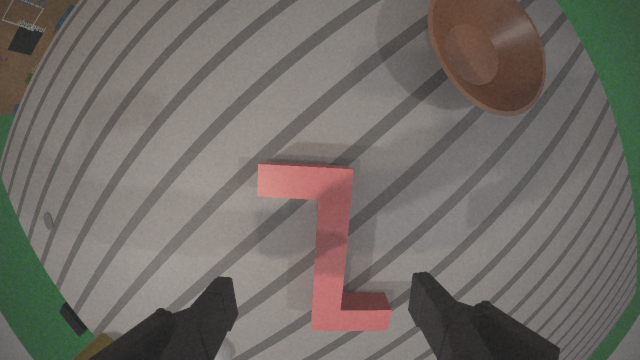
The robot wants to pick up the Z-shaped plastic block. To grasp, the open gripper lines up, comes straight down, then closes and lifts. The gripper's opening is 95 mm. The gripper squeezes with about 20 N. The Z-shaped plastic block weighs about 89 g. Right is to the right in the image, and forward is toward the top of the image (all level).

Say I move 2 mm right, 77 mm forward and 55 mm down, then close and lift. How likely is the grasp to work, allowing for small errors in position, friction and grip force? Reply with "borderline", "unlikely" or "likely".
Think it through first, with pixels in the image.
Open fingertips: [253, 150] and [394, 147]
Their height above the table: 8 mm
Way in: clear.
The fingers overlap it by 18 mm from their tips.
They meet a corner or a slope.
That's too steep for friction to hold.
Answer: unlikely
